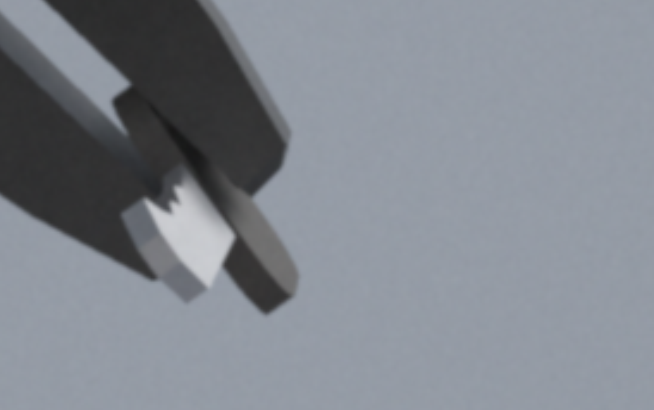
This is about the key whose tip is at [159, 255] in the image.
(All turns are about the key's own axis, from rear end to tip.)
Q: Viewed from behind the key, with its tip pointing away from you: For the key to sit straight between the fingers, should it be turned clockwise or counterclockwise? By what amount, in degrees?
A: Clockwise, 10°
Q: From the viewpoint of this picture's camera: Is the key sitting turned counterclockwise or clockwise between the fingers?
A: Clockwise
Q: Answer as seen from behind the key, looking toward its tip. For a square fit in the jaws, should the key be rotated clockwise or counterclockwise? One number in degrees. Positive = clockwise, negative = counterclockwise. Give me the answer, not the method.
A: 10
